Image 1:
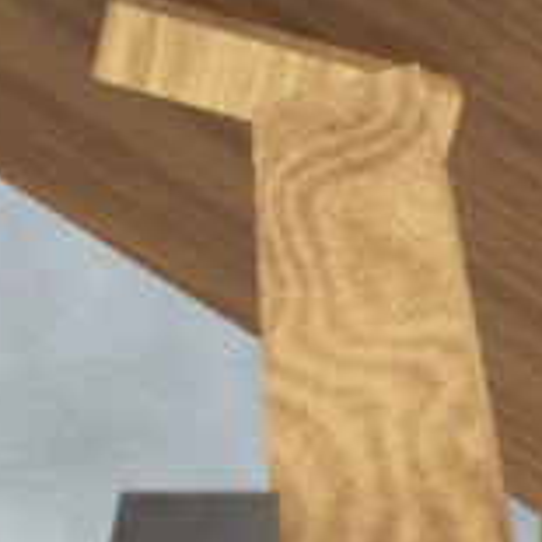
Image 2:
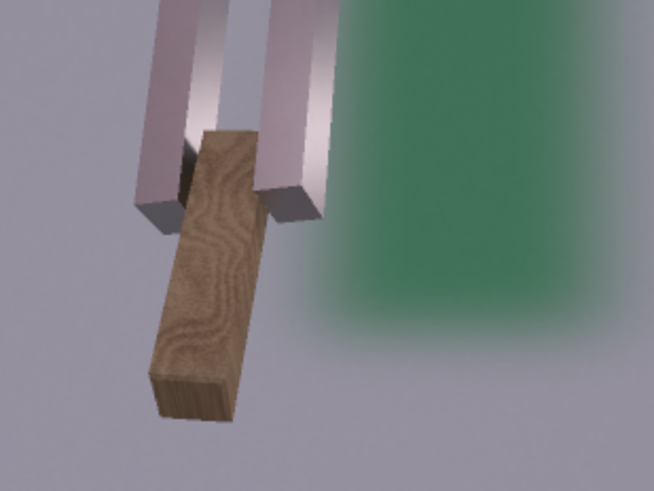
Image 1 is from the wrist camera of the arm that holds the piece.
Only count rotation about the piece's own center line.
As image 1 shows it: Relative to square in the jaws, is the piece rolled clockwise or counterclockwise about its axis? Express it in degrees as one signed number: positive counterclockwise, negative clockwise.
+13.9
